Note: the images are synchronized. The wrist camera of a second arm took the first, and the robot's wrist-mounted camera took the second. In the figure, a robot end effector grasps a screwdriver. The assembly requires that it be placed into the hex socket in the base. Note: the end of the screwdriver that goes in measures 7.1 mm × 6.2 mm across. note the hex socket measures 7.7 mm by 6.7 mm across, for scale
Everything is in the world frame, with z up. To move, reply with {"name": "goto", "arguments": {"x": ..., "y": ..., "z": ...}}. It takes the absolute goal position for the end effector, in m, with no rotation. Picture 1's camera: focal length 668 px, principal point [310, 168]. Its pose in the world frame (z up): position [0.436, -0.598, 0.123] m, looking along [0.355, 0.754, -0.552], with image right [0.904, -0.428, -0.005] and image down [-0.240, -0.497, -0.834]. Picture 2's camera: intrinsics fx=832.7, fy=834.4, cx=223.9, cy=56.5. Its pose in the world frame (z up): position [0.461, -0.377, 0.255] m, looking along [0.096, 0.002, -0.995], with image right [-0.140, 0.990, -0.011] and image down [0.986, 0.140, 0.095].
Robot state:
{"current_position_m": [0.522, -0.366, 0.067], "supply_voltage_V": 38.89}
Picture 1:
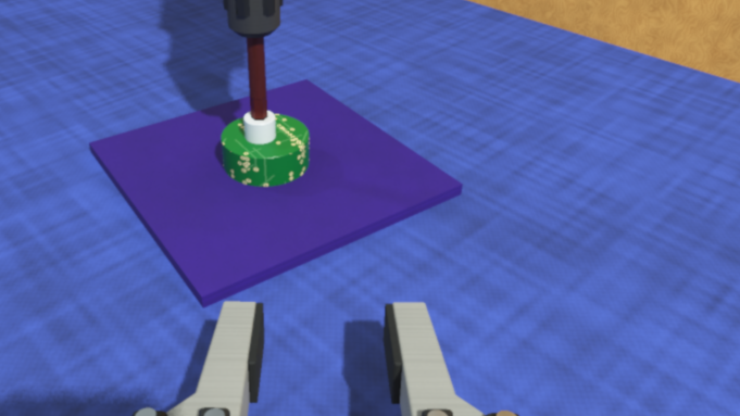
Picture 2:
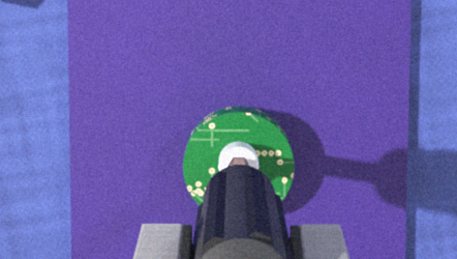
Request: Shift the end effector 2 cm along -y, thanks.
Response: {"name": "goto", "arguments": {"x": 0.522, "y": -0.386, "z": 0.067}}

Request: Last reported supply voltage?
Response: 38.89 V
